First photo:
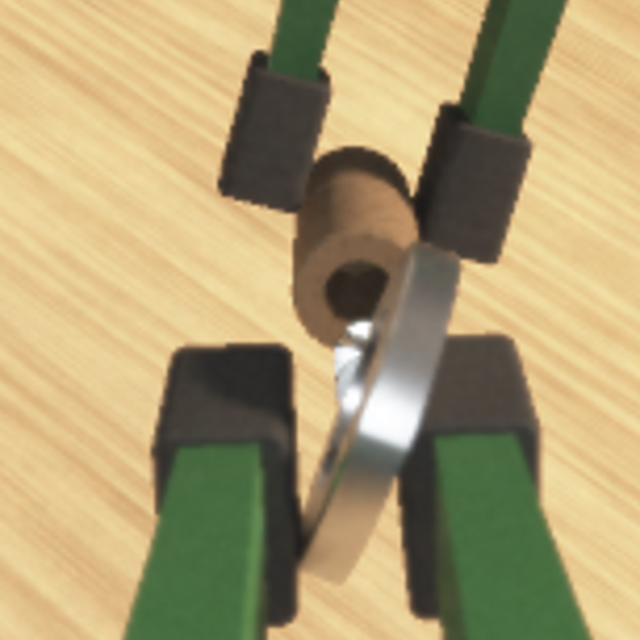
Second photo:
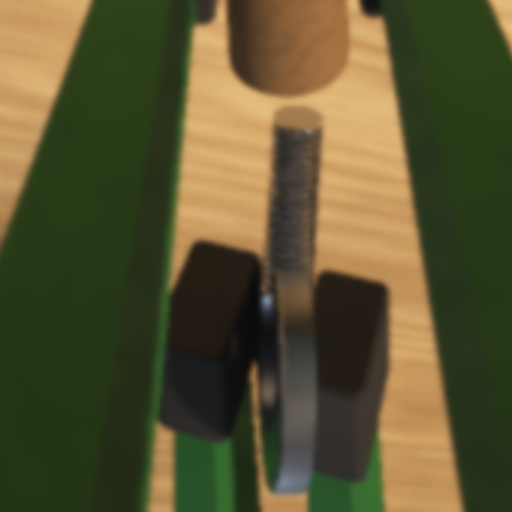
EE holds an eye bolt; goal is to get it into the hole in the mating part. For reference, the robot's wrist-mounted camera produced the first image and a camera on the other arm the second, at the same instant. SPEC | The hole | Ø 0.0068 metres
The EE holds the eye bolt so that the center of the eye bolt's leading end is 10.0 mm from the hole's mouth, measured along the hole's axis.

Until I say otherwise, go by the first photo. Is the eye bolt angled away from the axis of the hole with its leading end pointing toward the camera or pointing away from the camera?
Away
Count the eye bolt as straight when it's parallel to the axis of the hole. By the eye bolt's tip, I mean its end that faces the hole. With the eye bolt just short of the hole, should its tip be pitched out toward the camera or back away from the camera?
Out toward the camera
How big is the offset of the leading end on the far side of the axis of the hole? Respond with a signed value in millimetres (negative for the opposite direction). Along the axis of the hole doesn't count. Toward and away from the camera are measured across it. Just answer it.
2.0
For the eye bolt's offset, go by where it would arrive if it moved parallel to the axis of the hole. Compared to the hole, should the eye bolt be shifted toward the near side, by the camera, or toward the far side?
Toward the near side, 2.0 mm.
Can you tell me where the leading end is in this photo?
[366, 356]
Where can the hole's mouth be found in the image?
[359, 293]
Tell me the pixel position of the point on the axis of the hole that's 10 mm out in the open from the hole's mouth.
[362, 336]
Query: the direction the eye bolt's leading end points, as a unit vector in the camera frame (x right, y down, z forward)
[-0.01, 0.03, 1.00]
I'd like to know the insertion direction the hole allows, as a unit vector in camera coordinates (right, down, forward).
[-0.02, -0.26, 0.97]
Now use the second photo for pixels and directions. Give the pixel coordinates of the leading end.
[298, 116]
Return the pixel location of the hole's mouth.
[288, 55]
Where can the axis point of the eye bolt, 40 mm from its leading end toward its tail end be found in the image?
[277, 456]
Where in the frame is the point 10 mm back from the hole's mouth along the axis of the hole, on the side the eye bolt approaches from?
[290, 128]
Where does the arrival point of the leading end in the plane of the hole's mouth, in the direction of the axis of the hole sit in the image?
[296, 44]
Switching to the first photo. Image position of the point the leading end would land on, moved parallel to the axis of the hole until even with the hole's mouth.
[363, 312]
